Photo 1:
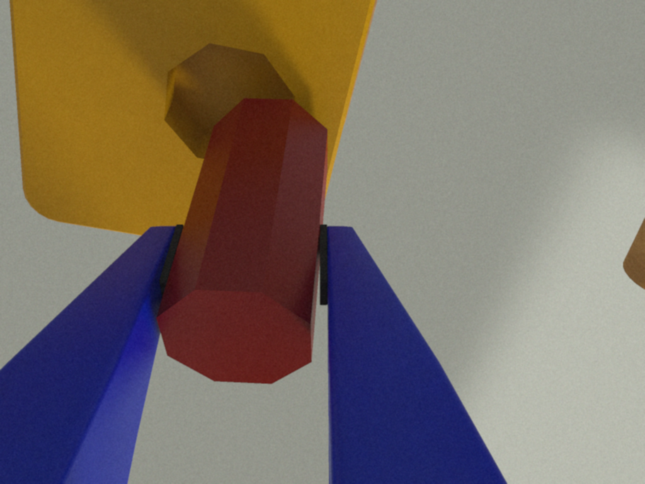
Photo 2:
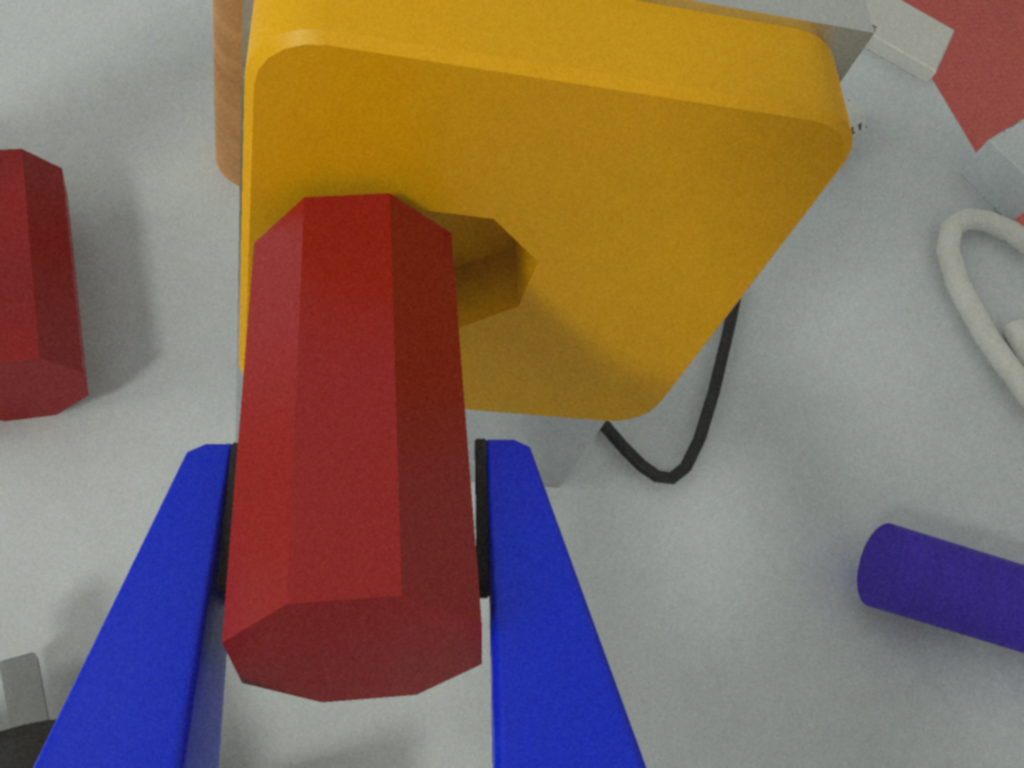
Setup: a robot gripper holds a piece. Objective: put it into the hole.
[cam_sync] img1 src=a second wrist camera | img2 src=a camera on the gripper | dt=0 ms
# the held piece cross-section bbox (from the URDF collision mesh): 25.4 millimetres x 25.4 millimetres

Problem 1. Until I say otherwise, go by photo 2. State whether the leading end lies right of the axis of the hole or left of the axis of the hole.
left
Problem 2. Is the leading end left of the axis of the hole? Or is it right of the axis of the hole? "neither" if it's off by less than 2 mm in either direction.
left
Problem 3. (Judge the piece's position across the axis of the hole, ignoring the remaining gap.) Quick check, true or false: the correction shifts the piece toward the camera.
False
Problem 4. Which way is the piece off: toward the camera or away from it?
Toward the camera, 6.8 mm.
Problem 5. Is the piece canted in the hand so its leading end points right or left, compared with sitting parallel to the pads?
left
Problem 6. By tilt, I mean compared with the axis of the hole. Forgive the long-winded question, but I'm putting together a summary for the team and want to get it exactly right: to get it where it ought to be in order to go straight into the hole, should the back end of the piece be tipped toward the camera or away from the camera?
Away
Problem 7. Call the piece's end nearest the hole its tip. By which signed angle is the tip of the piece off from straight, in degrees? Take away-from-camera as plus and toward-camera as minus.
+8°
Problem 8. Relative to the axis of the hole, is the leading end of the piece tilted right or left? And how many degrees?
3° left
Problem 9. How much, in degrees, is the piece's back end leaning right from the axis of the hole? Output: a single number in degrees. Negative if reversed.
3
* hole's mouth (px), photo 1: (228, 108)
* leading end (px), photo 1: (271, 146)
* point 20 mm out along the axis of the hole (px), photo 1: (217, 151)
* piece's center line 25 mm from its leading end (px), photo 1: (258, 221)
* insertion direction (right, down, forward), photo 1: [0.00, -0.60, 0.80]
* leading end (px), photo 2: (357, 266)
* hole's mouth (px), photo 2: (431, 274)
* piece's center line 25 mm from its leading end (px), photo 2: (357, 419)
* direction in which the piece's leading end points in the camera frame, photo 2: [-0.09, -0.80, 0.60]
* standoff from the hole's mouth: 3.9 mm
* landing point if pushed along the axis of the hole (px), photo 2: (358, 242)
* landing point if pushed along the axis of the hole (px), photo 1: (272, 138)
